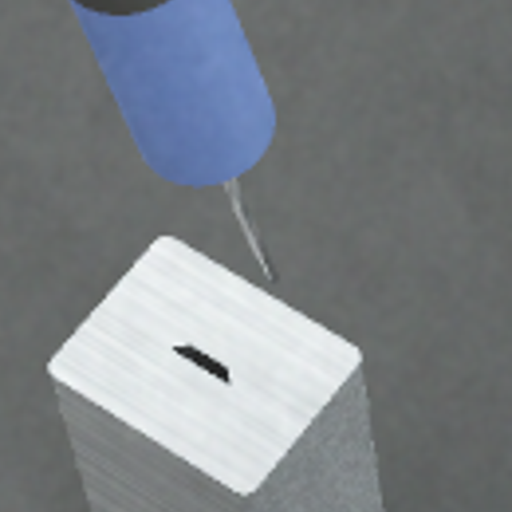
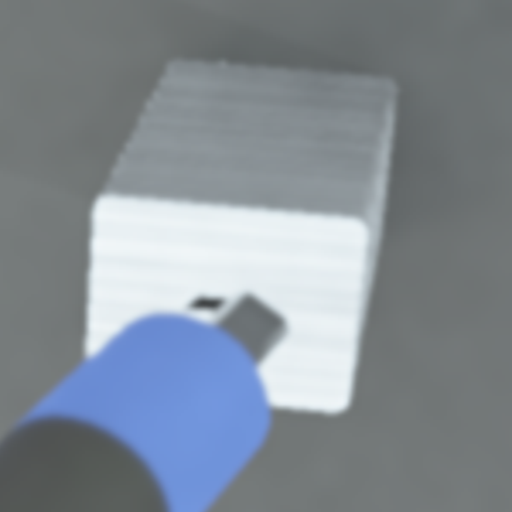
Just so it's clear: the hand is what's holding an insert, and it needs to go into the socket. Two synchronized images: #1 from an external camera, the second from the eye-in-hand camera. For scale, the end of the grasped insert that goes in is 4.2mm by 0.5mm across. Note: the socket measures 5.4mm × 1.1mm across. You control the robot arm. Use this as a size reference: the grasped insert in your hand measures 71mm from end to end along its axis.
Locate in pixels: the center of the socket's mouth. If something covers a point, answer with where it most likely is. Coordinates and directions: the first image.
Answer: (204, 361)
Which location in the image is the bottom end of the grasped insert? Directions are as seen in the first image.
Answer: (266, 265)
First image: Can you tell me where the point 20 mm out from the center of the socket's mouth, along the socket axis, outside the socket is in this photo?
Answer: (169, 202)
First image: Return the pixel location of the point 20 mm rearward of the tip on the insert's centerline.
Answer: (180, 67)
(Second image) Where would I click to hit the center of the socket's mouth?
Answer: (222, 305)
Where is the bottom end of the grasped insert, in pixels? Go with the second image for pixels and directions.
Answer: (266, 308)
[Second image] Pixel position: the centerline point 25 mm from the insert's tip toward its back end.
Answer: (118, 461)
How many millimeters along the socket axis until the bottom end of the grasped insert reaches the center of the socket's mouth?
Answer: 10.3 mm
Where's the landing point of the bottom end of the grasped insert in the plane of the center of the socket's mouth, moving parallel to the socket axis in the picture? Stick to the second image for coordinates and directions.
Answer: (282, 252)
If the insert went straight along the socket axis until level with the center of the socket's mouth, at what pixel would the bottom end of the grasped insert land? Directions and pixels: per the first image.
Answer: (281, 344)
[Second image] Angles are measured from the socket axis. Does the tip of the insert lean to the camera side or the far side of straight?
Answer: It leans to the camera side, by 3°.
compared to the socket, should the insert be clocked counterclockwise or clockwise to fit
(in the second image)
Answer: counterclockwise
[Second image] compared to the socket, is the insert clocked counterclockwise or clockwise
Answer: clockwise
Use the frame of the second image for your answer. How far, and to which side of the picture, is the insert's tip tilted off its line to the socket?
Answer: 12° to the right
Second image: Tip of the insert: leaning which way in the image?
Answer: Right
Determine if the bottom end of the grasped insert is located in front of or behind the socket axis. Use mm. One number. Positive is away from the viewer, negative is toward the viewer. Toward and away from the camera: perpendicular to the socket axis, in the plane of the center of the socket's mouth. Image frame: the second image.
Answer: -4.7
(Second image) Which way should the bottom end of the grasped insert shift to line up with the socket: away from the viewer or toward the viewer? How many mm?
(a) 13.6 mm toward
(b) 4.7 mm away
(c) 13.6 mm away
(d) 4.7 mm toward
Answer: b
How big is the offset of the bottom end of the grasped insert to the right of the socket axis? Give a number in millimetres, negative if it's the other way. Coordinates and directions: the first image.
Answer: 5.4
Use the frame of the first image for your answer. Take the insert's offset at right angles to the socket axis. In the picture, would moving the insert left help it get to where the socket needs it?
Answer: Yes
